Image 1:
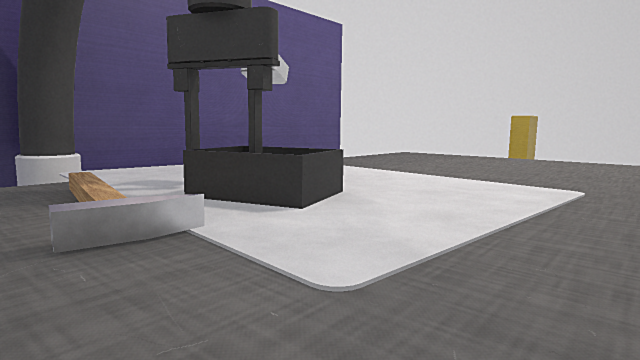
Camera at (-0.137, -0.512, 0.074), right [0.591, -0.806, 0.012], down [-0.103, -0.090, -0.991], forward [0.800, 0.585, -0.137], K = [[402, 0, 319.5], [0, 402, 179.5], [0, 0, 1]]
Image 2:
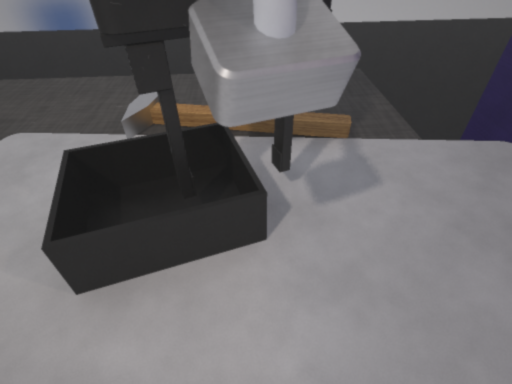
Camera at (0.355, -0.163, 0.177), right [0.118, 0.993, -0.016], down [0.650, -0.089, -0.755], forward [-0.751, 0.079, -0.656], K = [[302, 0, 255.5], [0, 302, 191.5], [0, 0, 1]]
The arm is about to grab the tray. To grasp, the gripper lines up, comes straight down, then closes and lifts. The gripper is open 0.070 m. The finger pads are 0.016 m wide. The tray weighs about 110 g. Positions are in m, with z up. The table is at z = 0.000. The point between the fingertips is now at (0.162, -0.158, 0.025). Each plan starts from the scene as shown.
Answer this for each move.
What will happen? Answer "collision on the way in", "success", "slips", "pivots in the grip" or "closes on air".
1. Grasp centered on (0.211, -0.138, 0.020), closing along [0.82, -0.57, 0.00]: slips
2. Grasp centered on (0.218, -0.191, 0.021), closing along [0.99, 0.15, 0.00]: success
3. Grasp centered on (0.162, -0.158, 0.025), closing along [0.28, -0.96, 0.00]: success
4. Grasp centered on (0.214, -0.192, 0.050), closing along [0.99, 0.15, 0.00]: closes on air
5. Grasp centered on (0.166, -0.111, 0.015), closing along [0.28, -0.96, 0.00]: collision on the way in
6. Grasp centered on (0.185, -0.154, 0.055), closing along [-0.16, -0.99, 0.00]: closes on air
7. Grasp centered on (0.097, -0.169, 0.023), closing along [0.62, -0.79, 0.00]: collision on the way in
